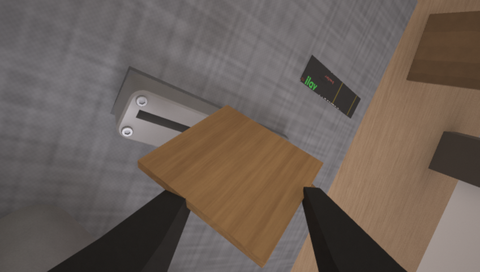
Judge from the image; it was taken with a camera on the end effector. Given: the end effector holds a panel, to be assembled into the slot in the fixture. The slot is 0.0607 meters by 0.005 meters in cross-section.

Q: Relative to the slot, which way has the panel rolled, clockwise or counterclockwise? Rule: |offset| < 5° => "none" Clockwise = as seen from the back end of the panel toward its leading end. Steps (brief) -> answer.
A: Across its leading end, its midline runs from (137, 163) to (226, 107)
Matched to the slot, that would run from (144, 132) to (217, 129)
So it's rolled about 29° counterclockwise
Answer: counterclockwise
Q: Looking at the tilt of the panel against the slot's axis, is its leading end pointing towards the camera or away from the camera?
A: towards
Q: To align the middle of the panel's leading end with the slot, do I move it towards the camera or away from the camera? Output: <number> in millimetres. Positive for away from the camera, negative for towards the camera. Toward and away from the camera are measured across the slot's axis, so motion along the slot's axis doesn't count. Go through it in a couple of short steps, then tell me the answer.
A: Leading end at (189, 130), slot at (188, 130)
Gap along the axis ≈ 24.2 mm
Pushed straight in, it lands at (177, 109)
Its miss has a component of 23.4 px towards the camera
Scale that way ≈ 1.51 px/mm
Offset = 23.4 / 1.51 = 15.5 mm
Answer: 15.5
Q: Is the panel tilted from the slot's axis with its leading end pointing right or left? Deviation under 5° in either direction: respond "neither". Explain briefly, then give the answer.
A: Leading end at (189, 130)
50 mm back along its center line: (277, 190)
If it were straight, that would be at (231, 205)
The difference has a component of 52.9 px right
At about 2.65 px/mm, that's 52.9 / 2.65 = 20.0 mm
Its back end leans asin(20.0 / 50) = 24° that way, so its leading end points left
Answer: left
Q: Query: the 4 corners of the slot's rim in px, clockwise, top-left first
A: (139, 109), (229, 140), (225, 146), (135, 117)
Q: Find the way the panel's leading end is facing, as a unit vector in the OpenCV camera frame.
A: [-0.81, -0.51, 0.29]
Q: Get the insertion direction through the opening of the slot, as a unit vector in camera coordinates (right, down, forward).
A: [-0.43, -0.51, 0.75]
